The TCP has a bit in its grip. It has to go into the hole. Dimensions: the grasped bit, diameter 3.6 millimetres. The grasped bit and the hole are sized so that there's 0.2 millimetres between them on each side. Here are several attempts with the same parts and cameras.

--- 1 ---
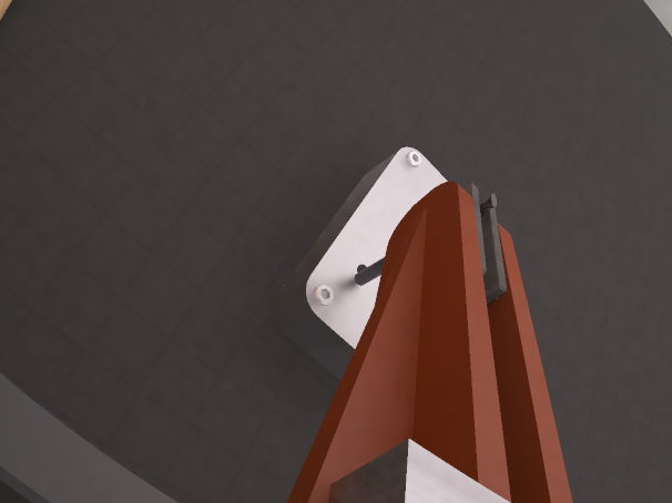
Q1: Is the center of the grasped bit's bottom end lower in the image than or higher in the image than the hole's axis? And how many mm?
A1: Lower, 2 mm
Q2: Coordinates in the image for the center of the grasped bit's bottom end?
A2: (359, 279)
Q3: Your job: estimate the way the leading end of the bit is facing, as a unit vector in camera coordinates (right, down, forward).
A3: [-0.66, 0.42, 0.62]
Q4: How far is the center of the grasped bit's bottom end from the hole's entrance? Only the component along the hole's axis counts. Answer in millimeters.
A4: 1 mm

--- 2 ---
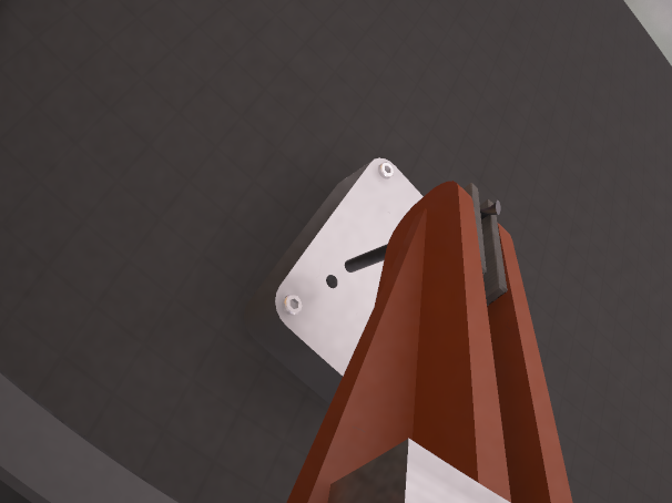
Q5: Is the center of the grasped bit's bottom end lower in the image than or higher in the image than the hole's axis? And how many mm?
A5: Higher, 2 mm
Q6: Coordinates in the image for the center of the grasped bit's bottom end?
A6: (348, 266)
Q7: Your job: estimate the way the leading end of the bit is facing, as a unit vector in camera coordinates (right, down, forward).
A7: [-0.73, 0.32, 0.61]
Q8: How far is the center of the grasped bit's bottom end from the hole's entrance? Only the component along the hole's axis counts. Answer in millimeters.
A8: 10 mm

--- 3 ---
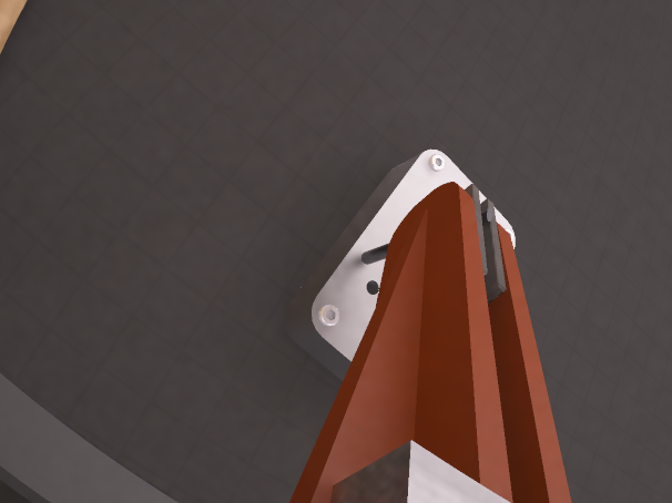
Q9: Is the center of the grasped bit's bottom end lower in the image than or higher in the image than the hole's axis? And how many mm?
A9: Higher, 8 mm
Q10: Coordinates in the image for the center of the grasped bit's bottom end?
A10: (366, 258)
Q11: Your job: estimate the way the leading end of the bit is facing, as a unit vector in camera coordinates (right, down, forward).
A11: [-0.61, 0.26, 0.75]
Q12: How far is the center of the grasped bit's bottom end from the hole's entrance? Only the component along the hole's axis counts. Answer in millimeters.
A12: 0 mm

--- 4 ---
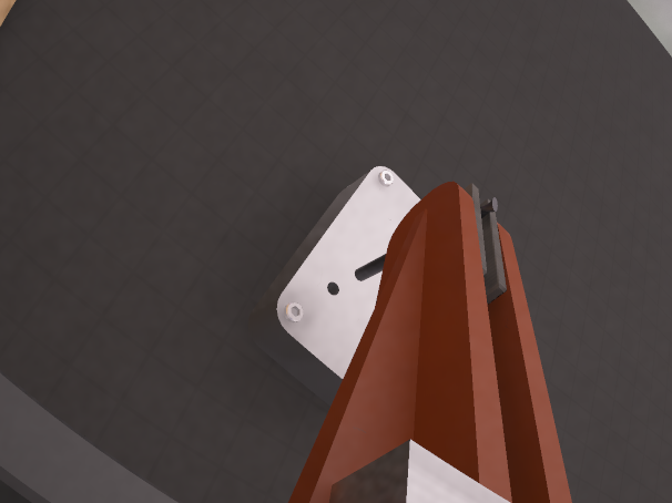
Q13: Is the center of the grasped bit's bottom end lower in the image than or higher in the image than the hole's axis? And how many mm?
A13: 0 mm
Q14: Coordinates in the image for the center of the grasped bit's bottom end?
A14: (359, 275)
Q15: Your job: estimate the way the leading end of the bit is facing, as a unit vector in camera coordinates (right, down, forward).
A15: [-0.66, 0.39, 0.64]
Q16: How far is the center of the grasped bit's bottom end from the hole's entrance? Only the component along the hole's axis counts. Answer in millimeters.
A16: 13 mm
